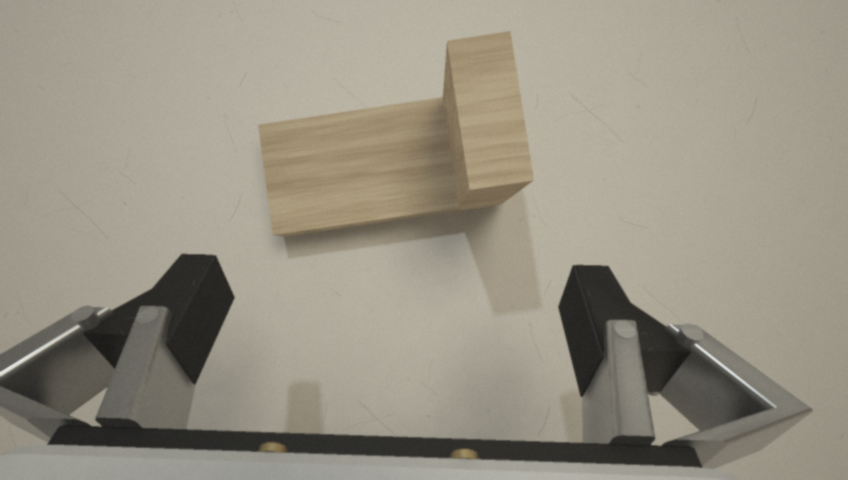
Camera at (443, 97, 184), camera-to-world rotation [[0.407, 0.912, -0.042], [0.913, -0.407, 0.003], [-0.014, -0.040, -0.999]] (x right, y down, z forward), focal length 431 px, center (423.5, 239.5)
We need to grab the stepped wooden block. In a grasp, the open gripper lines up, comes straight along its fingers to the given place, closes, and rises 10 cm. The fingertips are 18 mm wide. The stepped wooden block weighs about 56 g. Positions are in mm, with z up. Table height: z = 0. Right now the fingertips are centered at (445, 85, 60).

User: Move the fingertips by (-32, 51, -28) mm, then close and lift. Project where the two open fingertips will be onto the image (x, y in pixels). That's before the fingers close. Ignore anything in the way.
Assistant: (359, 134) and (633, 140)

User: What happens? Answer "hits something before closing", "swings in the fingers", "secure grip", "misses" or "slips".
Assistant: secure grip
